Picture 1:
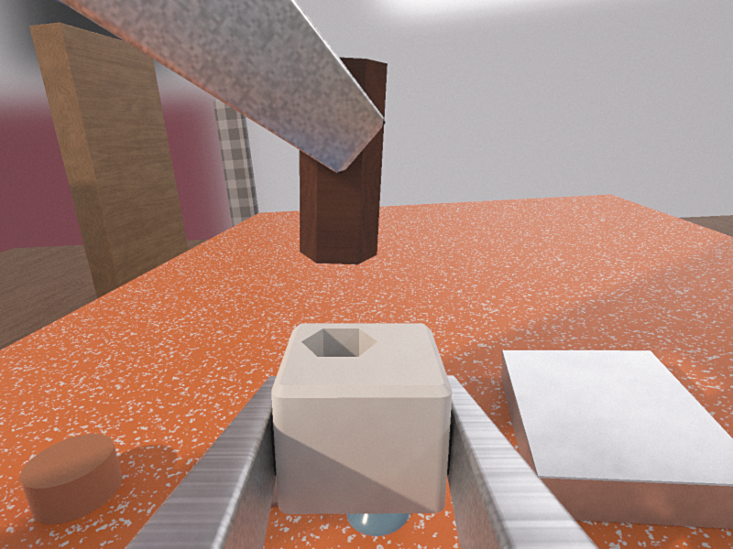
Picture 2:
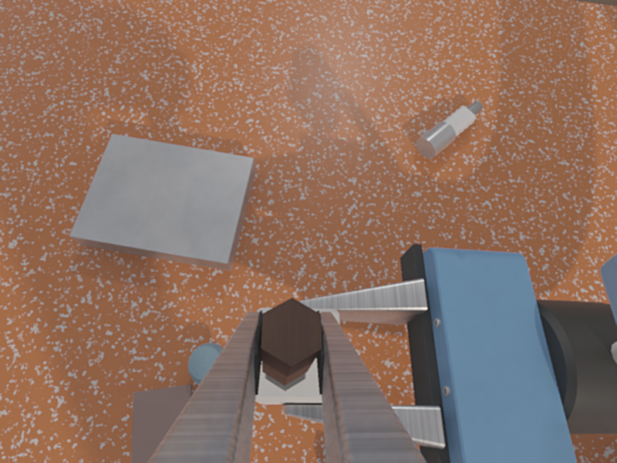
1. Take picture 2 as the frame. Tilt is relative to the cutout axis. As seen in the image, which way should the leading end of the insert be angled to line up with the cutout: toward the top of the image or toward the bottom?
top
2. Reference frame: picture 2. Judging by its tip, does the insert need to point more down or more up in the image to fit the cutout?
up
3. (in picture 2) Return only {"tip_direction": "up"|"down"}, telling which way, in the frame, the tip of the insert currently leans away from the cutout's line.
{"tip_direction": "down"}
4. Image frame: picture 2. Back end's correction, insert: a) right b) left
b
